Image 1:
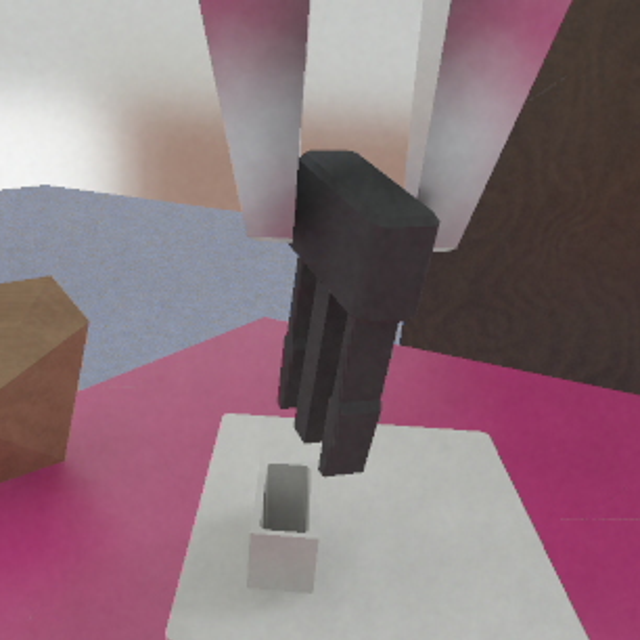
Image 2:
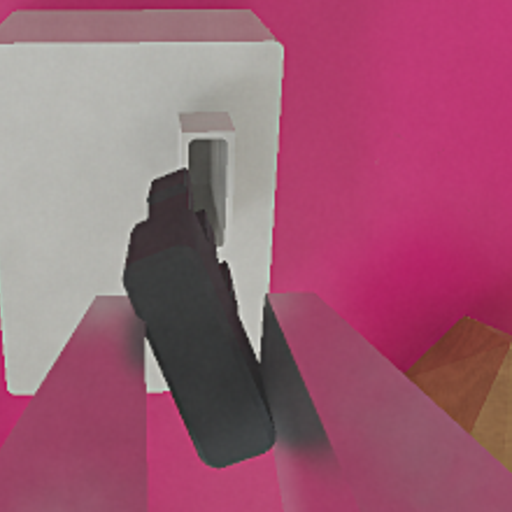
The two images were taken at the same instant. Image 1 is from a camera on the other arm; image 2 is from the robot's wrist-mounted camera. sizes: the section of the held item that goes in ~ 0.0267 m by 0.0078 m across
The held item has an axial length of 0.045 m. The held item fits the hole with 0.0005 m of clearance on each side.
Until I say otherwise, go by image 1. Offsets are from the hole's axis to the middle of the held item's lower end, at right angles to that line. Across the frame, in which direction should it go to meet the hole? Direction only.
left

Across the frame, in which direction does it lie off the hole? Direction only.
right

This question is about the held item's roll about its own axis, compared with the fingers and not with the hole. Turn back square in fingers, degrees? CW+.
+22°

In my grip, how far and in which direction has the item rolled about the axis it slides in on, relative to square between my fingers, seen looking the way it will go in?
22° counterclockwise

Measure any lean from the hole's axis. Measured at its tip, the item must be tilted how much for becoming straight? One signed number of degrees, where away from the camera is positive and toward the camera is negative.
-11°

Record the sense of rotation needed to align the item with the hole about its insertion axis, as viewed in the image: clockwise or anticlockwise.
clockwise

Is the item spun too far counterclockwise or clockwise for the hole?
Counterclockwise

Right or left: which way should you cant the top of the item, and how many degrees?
Left, 4 degrees
